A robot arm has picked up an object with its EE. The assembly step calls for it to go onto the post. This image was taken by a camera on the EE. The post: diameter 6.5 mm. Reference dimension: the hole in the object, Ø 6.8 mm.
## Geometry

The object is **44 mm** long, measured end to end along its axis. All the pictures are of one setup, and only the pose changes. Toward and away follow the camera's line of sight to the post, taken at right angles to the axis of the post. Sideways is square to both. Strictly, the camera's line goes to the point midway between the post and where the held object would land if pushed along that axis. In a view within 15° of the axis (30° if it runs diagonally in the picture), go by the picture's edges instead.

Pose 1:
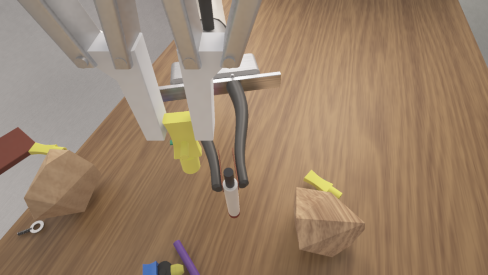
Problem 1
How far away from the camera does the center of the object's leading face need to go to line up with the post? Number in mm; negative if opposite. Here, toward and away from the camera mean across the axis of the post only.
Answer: -9.8

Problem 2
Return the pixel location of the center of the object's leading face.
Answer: [191, 166]

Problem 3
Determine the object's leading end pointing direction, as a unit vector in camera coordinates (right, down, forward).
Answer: [0.00, 0.65, 0.76]

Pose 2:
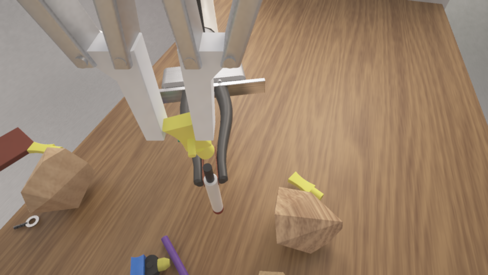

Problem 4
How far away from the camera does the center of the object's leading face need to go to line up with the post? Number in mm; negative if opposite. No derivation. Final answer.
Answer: -2.4

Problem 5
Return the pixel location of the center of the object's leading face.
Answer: [206, 151]

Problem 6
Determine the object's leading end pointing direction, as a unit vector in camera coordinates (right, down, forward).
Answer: [0.21, 0.38, 0.90]

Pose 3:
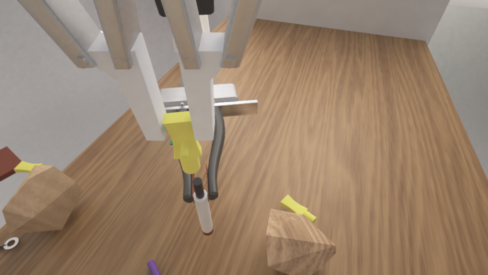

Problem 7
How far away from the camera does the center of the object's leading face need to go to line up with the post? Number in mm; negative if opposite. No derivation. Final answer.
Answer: 0.2

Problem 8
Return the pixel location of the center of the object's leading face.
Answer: [191, 166]

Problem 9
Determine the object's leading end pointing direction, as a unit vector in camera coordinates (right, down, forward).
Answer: [0.00, 0.65, 0.76]

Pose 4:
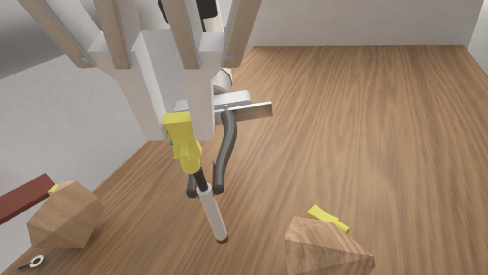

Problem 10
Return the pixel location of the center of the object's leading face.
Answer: [191, 166]

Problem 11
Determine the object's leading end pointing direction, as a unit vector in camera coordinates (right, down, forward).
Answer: [0.00, 0.65, 0.76]
